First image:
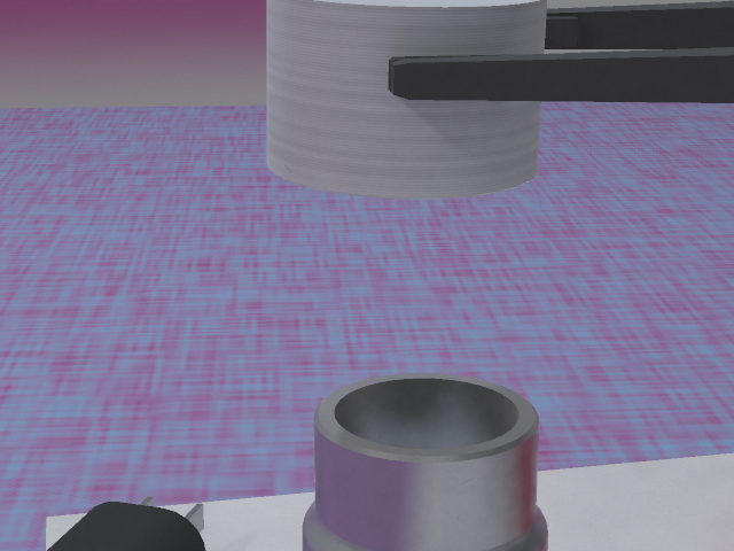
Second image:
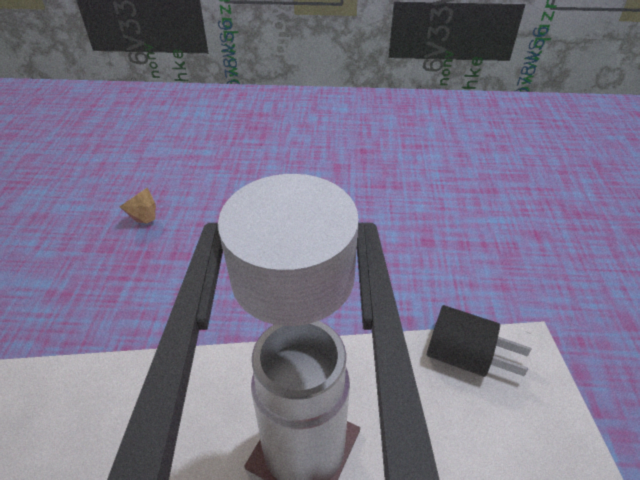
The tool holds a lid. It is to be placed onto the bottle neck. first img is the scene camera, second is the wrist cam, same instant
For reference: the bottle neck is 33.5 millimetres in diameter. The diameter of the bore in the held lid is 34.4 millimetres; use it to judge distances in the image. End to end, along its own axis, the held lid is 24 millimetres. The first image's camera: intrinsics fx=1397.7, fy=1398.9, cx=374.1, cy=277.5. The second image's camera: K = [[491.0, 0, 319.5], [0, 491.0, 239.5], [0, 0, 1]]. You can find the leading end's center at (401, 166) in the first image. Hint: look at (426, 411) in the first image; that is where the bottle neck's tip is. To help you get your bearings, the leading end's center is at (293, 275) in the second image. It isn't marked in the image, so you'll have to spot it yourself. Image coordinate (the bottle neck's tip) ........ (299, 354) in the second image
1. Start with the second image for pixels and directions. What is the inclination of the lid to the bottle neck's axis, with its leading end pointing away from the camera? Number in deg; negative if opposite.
+1
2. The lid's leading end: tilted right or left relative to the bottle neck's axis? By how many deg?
Right, 1°
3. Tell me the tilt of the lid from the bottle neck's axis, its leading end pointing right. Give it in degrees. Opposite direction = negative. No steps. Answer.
+1
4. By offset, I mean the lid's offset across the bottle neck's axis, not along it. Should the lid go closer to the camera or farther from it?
Closer
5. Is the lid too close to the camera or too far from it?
Too far
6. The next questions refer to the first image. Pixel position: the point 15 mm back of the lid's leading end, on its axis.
(404, 59)
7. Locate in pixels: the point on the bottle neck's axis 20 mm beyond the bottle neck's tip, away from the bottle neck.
(428, 282)
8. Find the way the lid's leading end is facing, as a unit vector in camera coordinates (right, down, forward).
[-0.02, 0.95, 0.30]
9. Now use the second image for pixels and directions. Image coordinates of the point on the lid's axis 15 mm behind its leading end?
(290, 240)
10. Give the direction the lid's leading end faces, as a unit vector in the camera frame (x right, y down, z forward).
[0.01, 0.70, 0.71]
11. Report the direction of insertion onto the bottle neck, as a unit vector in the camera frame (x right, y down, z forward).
[0.00, 0.72, 0.70]
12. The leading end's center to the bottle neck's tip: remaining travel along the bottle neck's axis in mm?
37.5 mm
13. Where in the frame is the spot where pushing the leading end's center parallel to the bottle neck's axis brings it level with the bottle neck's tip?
(297, 344)
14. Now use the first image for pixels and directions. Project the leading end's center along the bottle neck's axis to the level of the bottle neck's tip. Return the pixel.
(399, 414)
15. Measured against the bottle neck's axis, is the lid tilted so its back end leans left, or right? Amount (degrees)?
Right, 1°
